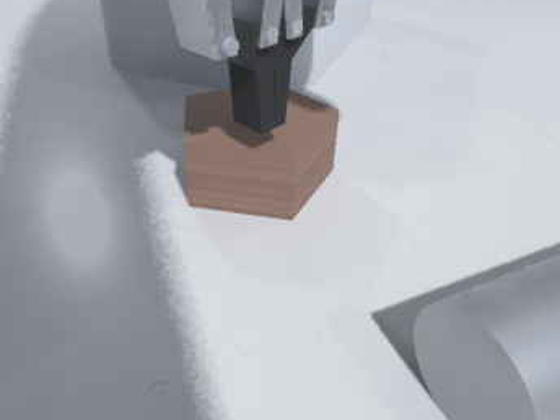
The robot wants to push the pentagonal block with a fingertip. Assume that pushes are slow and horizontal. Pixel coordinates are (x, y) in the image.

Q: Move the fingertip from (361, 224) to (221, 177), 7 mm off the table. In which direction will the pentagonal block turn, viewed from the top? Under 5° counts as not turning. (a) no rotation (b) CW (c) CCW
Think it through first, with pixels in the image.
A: In the image, it goes mostly left.
The center of mass is at (254, 145). Projected to the push's height, it's at (254, 160).
The push's line passes below the center of mass.
Pushing left, below the center of mass, turns it clockwise.
Answer: b
